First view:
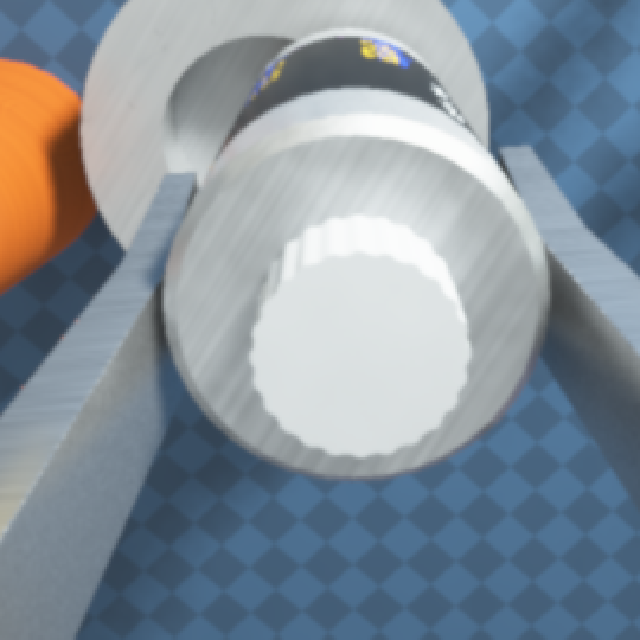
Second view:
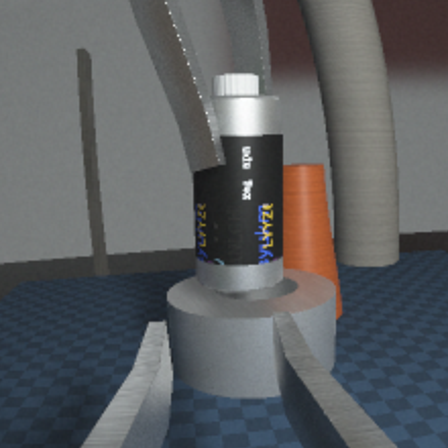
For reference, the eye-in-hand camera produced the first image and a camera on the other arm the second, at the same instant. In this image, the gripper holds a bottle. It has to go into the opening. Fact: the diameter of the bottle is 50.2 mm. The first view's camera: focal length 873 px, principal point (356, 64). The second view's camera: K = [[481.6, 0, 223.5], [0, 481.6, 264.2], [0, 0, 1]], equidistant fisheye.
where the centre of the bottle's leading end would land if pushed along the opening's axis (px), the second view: (240, 296)
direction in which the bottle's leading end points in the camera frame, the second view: [0.03, 0.96, 0.26]
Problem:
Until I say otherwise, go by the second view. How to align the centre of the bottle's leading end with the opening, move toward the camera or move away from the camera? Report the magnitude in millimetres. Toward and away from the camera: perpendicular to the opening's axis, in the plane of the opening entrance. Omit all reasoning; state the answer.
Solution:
away, 19.1 mm
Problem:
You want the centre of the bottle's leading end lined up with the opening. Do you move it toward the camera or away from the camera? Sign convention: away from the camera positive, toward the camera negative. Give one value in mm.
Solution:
19.1
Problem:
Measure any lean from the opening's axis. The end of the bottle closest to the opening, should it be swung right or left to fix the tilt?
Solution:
It should be swung right.
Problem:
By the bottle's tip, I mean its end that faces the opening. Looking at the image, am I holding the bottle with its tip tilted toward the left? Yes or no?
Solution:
Yes
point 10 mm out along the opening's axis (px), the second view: (256, 271)
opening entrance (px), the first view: (264, 136)
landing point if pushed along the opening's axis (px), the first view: (346, 119)
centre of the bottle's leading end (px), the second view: (240, 279)
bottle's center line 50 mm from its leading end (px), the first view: (350, 189)
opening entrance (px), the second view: (256, 286)
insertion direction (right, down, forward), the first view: [-0.03, -0.18, 0.98]
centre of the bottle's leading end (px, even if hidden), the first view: (347, 129)
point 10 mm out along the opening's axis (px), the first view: (261, 147)
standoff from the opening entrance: 10.3 mm
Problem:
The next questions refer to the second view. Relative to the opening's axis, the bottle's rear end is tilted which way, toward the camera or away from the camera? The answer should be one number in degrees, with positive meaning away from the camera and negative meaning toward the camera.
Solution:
-1
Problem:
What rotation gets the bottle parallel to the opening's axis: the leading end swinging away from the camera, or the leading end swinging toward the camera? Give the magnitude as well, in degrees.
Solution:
toward, 1°
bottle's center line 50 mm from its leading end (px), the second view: (238, 194)
